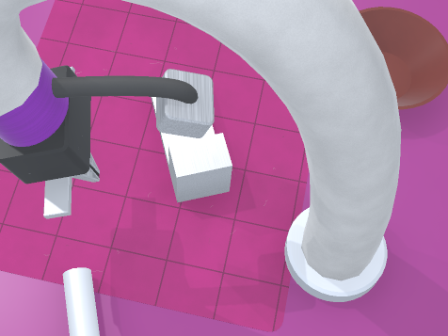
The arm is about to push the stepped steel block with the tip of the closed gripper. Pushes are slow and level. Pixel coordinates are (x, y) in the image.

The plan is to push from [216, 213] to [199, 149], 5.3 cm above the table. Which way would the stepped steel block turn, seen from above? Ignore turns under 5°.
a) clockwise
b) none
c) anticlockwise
b
